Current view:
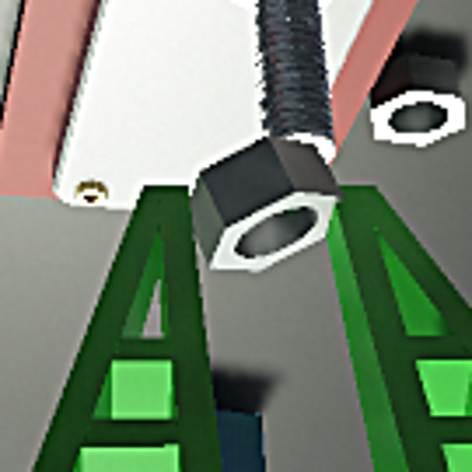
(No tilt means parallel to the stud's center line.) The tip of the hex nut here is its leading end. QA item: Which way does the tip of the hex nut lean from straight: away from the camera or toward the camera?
The tip leans 5° toward the camera.
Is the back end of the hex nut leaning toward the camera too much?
No
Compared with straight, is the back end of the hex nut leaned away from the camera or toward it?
Away from the camera
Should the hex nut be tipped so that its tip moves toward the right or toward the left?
Its tip should move toward the right.
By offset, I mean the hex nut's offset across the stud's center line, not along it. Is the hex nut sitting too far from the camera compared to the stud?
No
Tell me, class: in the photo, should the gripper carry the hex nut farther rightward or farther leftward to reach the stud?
It should carry it farther rightward.
